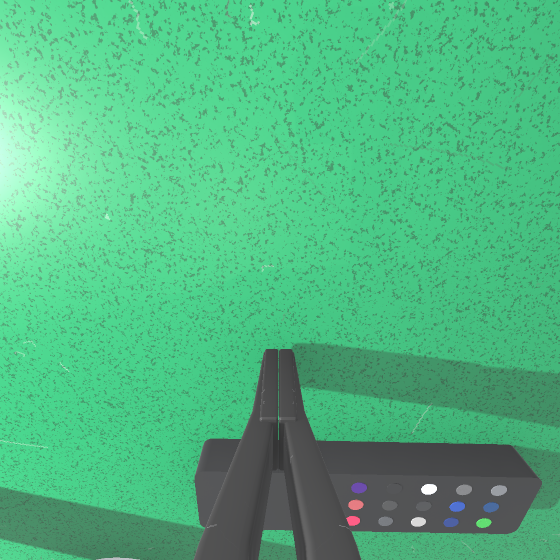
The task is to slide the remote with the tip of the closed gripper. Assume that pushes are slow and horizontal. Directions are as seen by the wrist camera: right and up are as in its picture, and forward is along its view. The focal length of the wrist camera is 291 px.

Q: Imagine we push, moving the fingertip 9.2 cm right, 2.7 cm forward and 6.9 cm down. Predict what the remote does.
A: It slides, and turns clockwise by about 20° (seen from above).

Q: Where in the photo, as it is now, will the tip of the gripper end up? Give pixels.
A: [460, 489]

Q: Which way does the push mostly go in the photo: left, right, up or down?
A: right

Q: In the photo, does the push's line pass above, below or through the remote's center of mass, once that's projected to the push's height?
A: Above it

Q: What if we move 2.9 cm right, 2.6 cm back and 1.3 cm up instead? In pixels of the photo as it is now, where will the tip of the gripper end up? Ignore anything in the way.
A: [368, 355]

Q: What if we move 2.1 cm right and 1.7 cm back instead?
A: [338, 386]

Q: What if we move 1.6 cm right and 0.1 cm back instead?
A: [316, 371]

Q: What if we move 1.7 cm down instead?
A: [278, 413]
